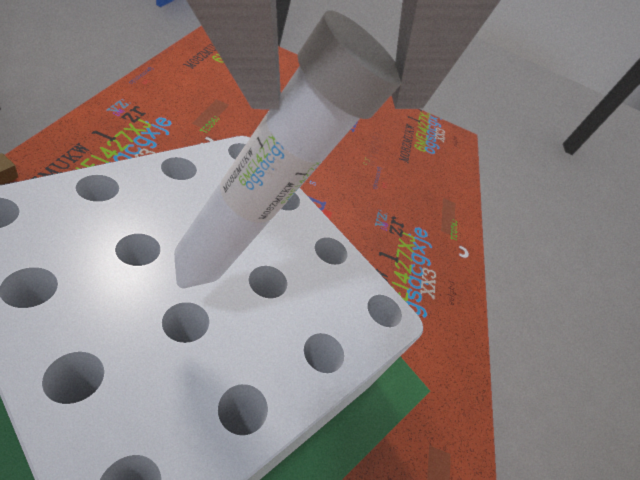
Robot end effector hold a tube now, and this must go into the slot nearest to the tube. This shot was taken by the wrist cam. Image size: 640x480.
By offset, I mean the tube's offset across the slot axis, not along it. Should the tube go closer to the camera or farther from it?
Closer
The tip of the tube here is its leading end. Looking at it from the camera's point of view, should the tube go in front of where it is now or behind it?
front
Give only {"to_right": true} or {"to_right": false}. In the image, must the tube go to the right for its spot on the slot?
{"to_right": true}
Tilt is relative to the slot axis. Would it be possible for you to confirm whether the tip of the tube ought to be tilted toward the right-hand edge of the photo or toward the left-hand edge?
It ought to be tilted toward the right-hand edge.
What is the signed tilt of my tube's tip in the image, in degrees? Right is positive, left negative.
-17°
